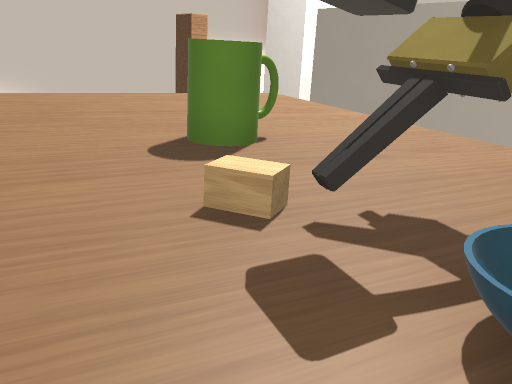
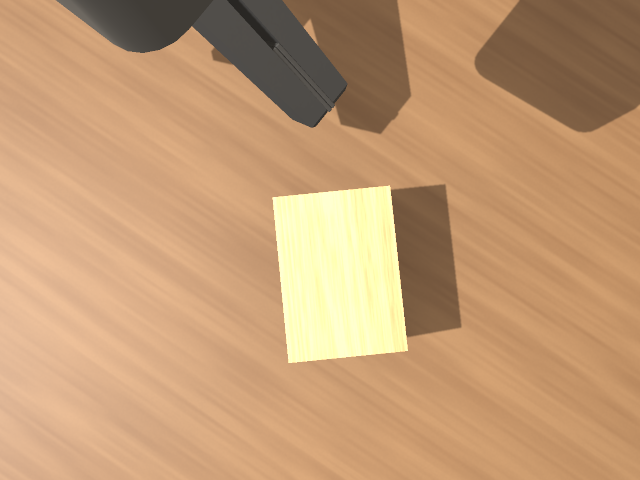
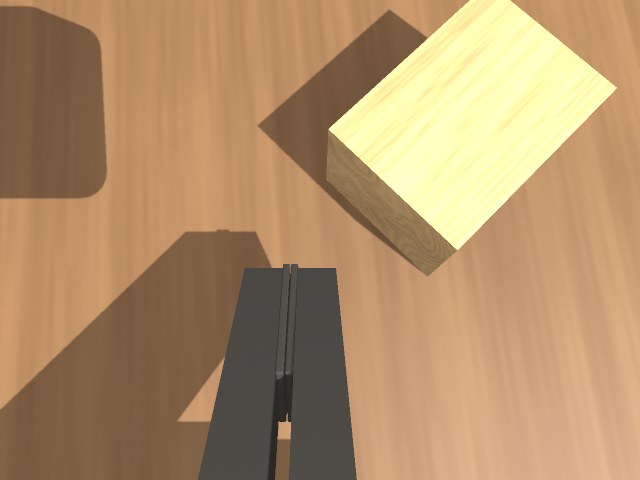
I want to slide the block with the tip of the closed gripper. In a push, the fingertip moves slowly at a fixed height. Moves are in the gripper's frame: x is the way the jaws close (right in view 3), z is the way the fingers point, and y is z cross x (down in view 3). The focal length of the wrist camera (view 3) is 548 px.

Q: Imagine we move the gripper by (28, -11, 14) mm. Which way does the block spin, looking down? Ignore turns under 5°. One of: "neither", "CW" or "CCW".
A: CCW

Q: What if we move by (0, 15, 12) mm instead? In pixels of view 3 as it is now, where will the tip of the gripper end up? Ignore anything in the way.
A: (295, 299)

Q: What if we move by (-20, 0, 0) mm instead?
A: (188, 289)
